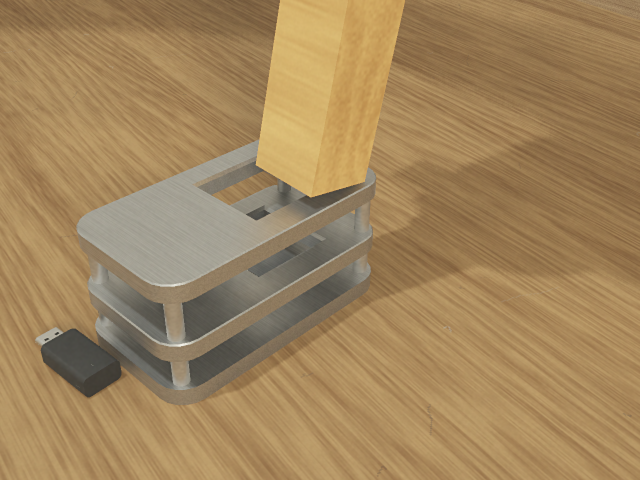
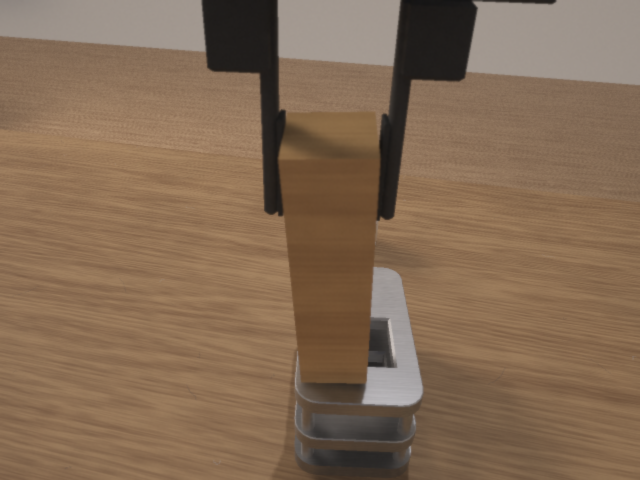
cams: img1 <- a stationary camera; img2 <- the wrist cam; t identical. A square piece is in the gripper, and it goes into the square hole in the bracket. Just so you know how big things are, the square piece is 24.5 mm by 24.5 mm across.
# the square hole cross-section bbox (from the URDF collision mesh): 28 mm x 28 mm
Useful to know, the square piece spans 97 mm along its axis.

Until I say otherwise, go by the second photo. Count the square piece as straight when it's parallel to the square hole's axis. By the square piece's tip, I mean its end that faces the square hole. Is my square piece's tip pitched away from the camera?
Yes.
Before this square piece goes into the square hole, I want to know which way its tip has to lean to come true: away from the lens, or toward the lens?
Toward the lens
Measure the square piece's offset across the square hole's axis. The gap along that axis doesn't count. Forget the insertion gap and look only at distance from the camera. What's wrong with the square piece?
Too close to the camera.
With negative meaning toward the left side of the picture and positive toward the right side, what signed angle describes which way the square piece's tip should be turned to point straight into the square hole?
-2°
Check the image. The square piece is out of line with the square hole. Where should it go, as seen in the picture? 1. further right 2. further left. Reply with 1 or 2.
1
